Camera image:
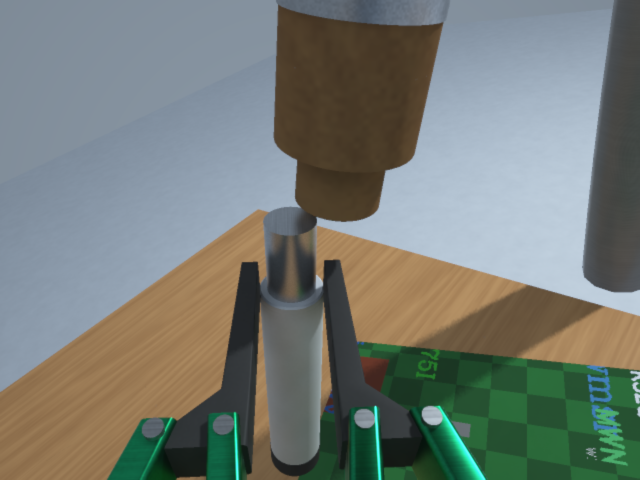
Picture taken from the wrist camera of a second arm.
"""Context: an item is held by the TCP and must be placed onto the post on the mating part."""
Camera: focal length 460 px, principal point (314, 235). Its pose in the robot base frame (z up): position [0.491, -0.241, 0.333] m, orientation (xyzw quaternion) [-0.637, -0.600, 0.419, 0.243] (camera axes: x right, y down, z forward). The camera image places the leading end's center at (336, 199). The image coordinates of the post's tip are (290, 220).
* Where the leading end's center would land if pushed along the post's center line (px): (336, 209)
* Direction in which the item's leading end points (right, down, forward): [-0.08, 0.82, 0.56]
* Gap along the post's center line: 3.7 mm
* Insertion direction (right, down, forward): [-0.01, 0.83, 0.56]
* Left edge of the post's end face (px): (263, 220)
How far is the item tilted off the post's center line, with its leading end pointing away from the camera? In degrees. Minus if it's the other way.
0
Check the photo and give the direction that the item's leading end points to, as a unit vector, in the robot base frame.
[0.00, -0.32, -0.95]
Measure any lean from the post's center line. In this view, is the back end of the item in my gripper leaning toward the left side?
No
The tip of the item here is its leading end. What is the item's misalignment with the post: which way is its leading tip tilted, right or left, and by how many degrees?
Left, 4 degrees
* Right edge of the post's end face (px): (317, 220)
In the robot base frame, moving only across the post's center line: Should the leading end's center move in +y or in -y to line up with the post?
-y
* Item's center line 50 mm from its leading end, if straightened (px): (344, 20)
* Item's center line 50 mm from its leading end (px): (359, 21)
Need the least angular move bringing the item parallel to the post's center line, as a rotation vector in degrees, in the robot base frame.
[4, 0, 0]
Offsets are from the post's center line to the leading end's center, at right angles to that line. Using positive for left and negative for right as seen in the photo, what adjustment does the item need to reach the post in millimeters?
+14.0 mm
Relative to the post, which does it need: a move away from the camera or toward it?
toward
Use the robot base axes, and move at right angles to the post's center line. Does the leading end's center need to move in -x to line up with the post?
No
